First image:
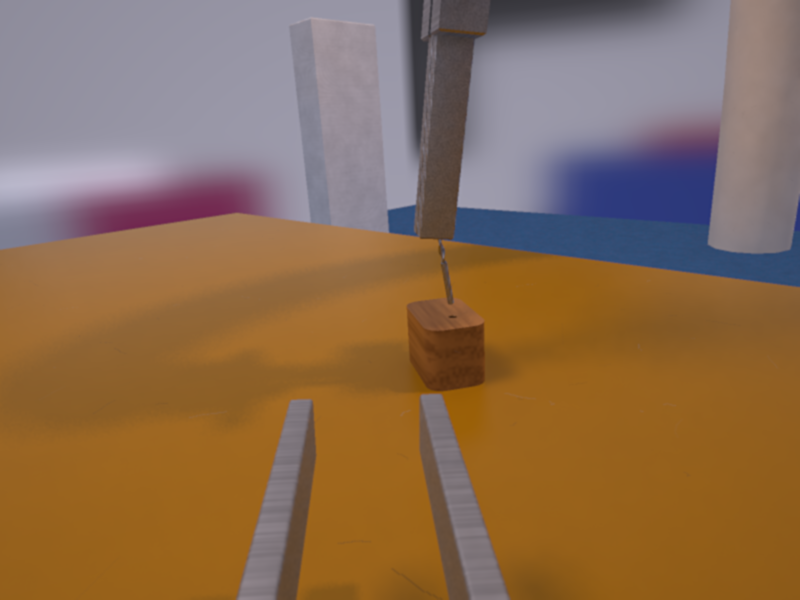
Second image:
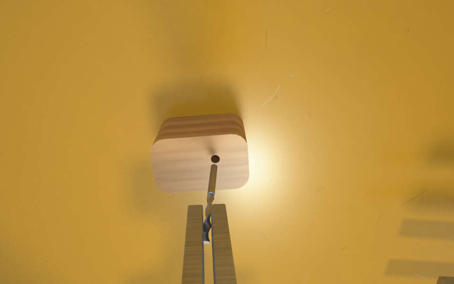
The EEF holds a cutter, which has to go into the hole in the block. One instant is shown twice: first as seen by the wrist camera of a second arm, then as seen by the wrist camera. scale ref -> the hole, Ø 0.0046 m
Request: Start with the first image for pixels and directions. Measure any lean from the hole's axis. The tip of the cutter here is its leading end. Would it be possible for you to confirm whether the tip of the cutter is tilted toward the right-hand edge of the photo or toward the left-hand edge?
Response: It is tilted toward the right-hand edge.
